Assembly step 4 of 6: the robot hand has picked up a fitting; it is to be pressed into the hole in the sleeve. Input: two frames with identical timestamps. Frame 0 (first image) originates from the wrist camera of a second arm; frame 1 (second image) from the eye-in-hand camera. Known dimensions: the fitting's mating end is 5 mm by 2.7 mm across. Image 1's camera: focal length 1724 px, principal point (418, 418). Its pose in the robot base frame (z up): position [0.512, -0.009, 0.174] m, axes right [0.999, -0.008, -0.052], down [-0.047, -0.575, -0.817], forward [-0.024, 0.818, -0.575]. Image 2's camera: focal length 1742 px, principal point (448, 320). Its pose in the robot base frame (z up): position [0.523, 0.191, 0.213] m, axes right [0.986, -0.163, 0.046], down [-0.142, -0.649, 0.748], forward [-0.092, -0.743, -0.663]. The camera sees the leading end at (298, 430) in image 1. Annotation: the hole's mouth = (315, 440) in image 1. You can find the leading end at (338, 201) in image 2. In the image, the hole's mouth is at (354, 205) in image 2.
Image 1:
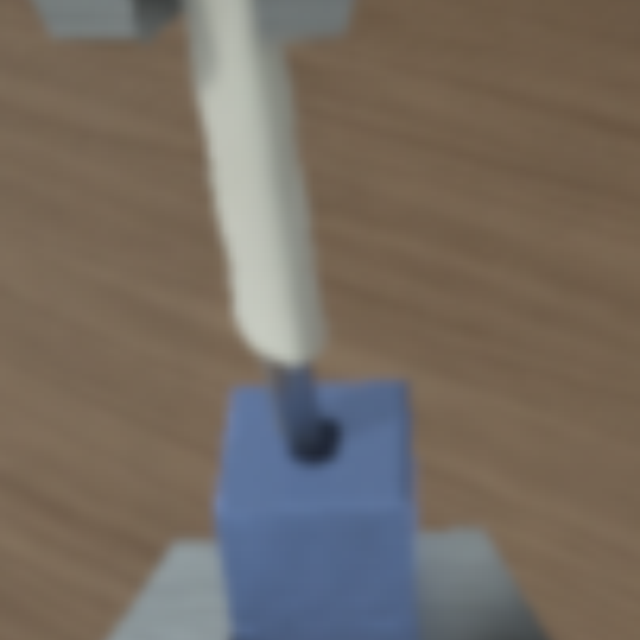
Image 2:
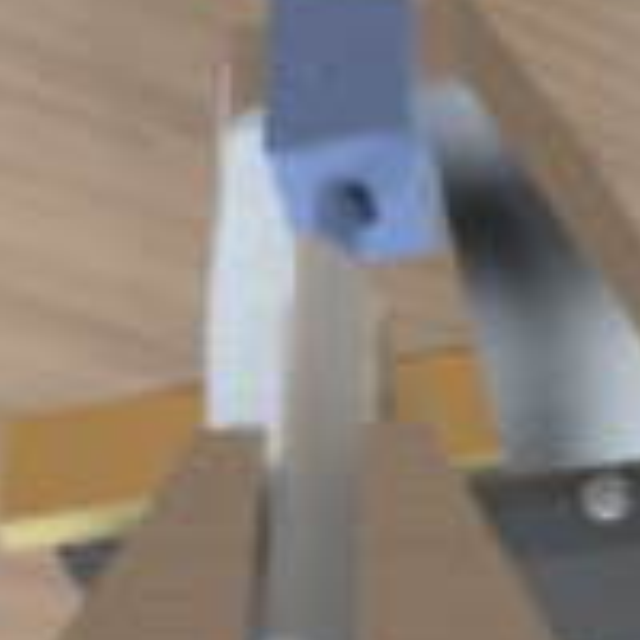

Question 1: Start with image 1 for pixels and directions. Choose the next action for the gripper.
Swing the fitting's rear end 2° to the right, pivoting on its leading end. Roll it 19° clockwise, as seen from its rear end. Move the fitting 1.1 mm to the right and 1.1 mm nearer to the camera. Then push it straight in.

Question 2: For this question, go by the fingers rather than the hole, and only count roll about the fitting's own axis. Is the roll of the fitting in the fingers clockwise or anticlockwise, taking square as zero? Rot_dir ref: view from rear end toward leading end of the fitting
anticlockwise
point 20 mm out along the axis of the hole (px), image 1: (288, 175)
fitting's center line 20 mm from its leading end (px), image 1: (255, 167)
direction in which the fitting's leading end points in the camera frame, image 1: [0.09, 0.82, 0.57]
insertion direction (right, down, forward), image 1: [0.05, 0.82, 0.57]
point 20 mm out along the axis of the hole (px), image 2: (357, 383)
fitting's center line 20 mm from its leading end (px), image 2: (329, 381)
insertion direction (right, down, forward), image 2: [-0.04, -0.74, 0.67]
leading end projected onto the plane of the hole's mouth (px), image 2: (338, 199)
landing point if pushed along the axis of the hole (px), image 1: (298, 433)

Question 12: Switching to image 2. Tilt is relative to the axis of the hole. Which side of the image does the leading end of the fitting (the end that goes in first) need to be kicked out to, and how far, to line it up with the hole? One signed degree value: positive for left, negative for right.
2°

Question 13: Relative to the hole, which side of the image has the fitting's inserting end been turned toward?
Right

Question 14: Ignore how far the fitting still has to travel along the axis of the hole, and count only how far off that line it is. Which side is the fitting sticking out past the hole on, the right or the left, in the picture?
left

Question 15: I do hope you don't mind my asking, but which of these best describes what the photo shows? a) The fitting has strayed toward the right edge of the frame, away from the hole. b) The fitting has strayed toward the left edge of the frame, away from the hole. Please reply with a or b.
b
